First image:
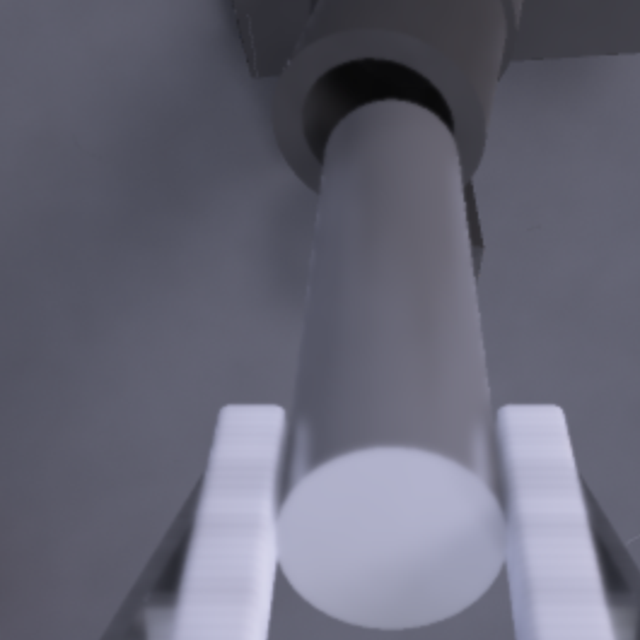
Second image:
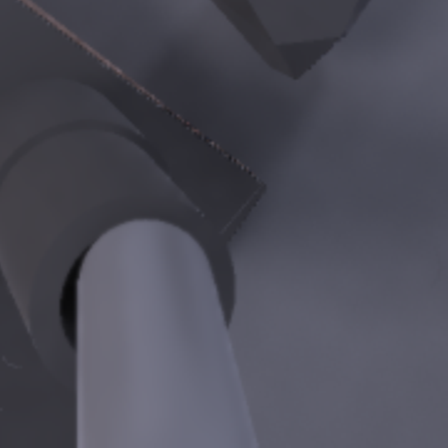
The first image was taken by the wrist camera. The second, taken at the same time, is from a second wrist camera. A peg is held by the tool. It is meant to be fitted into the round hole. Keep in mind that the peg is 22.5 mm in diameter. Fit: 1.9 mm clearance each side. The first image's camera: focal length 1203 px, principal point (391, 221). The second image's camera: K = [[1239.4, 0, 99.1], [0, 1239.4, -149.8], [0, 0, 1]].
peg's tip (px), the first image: (391, 163)
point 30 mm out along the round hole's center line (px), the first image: (343, 228)
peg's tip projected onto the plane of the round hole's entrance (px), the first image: (396, 146)
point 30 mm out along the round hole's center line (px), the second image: (189, 384)
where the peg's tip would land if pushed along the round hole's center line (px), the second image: (137, 272)
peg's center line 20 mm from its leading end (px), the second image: (152, 340)
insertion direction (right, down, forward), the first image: [0.16, -0.57, 0.81]
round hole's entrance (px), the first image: (377, 127)
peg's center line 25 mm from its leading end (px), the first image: (391, 228)
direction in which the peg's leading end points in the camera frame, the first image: [0.00, -0.43, 0.90]
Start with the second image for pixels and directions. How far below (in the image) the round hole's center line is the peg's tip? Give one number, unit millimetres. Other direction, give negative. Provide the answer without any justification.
-5
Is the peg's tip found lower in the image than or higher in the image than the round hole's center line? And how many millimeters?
5 mm higher
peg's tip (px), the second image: (145, 285)
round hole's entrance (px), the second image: (134, 300)
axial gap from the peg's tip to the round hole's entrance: 5 mm
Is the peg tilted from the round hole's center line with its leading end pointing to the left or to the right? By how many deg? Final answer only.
13 deg right
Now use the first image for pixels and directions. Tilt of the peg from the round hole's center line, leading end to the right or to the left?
left
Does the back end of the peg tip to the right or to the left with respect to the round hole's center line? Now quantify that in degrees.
6 deg right
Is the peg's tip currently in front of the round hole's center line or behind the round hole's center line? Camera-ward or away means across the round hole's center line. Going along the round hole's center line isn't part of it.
behind
